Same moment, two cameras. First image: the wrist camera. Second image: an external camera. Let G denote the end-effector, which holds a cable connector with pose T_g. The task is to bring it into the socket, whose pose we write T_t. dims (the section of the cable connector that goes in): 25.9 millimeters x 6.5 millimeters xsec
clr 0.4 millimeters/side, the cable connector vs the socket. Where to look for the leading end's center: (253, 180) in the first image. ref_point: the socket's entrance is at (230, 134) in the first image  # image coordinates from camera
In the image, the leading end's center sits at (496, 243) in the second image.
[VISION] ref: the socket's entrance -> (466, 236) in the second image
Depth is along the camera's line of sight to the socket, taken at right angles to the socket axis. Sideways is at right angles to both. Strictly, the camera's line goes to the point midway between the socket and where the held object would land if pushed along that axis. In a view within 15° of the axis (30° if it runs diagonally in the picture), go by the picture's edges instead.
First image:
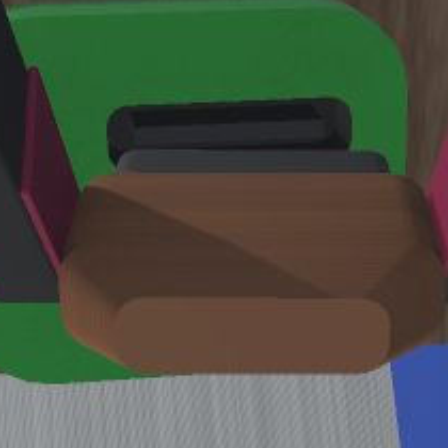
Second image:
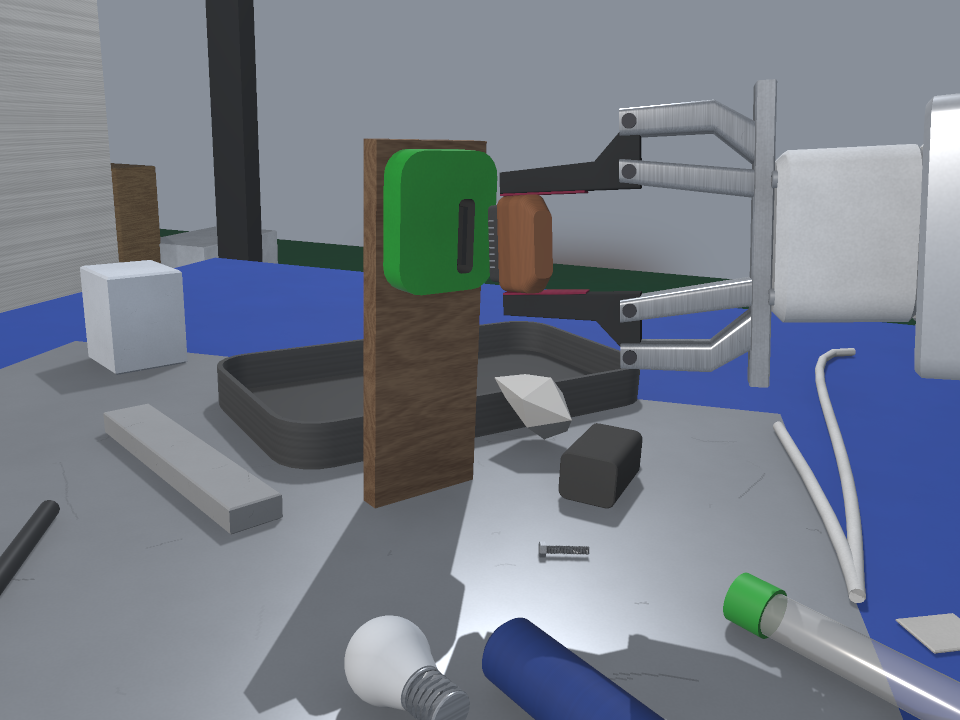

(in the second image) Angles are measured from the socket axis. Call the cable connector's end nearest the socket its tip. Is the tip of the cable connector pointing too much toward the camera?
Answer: No

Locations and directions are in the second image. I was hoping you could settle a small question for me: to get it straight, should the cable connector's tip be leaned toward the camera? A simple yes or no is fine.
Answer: Yes

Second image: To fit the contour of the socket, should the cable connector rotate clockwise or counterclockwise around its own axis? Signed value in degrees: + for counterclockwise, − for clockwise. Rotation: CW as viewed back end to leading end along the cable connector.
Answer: 0

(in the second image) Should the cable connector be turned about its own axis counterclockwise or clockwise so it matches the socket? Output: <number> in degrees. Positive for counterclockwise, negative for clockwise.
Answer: 0

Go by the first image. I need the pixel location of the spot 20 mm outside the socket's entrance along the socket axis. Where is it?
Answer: (256, 184)

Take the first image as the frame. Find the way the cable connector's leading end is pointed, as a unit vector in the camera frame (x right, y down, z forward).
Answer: [-0.01, -0.46, 0.89]

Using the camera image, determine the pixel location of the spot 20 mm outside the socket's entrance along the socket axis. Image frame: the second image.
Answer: (501, 244)

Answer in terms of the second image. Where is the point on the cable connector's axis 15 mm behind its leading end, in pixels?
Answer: (519, 244)

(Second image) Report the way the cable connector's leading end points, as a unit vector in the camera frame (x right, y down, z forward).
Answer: [-0.49, -0.13, 0.86]

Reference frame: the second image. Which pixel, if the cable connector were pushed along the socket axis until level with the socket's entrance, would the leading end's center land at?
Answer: (465, 236)

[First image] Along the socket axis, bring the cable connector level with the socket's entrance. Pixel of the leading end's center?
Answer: (230, 136)

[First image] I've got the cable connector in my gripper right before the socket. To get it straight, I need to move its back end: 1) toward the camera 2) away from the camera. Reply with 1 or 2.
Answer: 1

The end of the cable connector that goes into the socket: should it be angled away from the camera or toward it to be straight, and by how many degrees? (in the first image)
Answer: Away from the camera, 5°

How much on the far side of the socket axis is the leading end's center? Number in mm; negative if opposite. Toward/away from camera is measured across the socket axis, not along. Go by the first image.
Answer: 0
